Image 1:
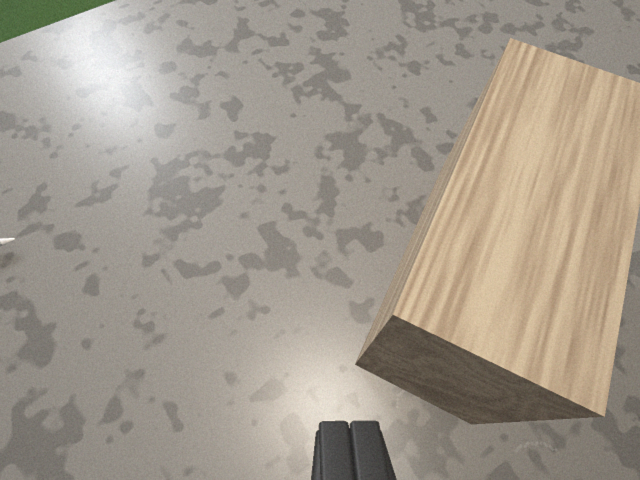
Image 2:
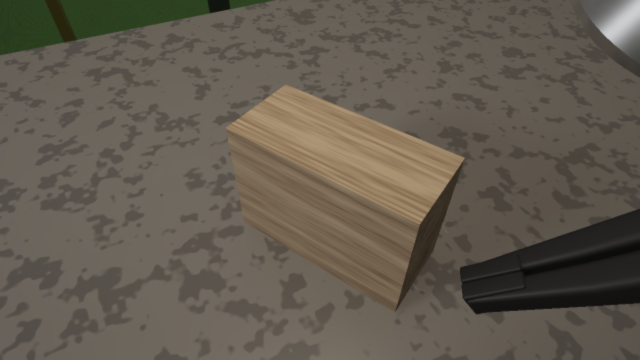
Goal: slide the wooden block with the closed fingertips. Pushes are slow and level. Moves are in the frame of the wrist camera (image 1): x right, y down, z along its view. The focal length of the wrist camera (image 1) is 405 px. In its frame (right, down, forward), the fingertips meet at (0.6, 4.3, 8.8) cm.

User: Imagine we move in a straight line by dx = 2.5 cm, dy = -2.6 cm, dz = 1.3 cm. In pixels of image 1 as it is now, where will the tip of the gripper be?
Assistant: (442, 308)

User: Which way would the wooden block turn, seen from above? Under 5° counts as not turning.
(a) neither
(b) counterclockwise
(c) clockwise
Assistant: a

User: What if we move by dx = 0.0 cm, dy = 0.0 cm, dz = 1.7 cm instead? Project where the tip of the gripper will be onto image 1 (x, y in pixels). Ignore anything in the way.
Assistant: (343, 405)
